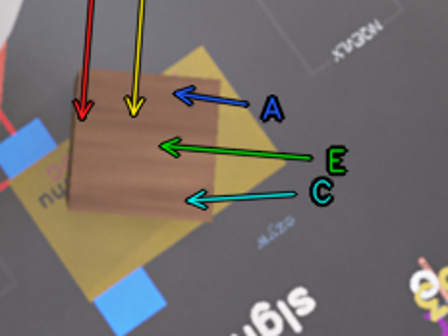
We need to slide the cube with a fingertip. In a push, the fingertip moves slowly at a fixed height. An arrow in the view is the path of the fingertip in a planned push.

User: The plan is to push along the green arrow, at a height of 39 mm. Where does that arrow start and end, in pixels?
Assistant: From (310, 158) to (162, 146)

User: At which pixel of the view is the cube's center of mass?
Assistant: (135, 144)

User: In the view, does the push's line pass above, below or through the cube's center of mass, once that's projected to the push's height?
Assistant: Through it

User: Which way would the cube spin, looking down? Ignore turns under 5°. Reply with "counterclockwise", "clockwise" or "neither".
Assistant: neither
